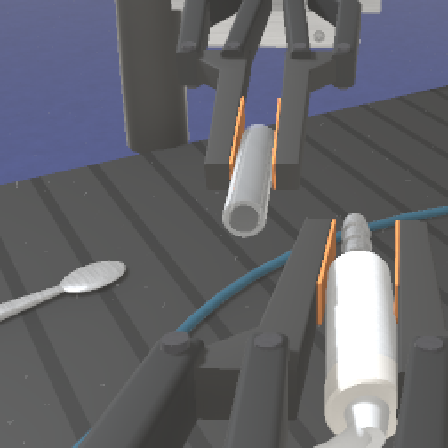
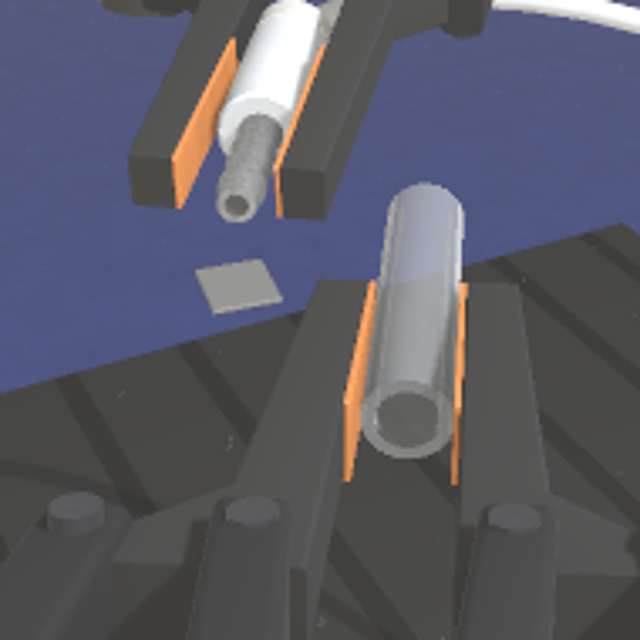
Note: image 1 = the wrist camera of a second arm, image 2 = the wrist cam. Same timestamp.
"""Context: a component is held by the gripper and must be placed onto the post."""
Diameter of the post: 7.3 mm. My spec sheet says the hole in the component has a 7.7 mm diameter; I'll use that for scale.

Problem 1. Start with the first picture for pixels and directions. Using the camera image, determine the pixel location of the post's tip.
(355, 223)
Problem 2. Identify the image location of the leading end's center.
(244, 219)
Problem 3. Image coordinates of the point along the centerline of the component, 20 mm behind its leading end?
(251, 182)
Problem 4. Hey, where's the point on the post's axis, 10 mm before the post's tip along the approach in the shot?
(353, 204)
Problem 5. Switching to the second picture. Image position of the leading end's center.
(425, 215)
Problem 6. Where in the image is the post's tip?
(236, 205)
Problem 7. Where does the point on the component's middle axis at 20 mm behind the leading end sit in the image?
(419, 289)
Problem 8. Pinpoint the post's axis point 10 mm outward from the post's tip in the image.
(224, 240)
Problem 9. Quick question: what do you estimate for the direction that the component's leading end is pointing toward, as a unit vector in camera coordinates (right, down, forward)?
[0.00, -0.39, 0.92]
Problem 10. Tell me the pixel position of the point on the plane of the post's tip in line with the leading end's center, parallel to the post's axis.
(426, 208)
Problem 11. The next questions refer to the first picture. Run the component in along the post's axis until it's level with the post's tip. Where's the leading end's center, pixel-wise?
(243, 223)
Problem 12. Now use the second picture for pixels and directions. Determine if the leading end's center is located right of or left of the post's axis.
right
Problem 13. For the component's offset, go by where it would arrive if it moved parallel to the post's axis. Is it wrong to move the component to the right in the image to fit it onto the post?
Yes
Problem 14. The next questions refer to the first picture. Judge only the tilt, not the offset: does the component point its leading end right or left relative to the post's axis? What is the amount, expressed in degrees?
0°
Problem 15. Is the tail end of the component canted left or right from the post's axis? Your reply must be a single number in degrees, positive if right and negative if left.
0
